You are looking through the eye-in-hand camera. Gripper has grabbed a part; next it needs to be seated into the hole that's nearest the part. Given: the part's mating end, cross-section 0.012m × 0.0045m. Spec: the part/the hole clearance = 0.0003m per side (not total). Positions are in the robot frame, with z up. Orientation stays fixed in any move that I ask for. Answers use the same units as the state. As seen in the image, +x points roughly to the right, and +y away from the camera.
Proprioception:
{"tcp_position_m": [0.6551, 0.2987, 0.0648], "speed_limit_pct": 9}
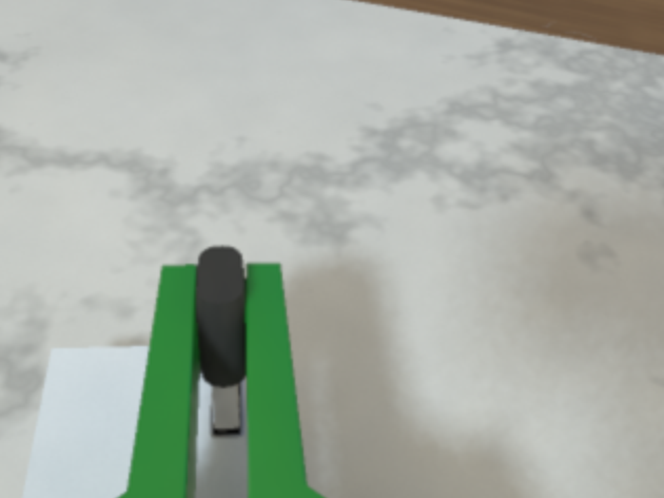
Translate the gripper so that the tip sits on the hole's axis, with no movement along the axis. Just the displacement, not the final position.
[0.0000, 0.0003, 0.0000]
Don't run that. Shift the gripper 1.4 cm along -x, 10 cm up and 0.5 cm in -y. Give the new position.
[0.6411, 0.2937, 0.1648]
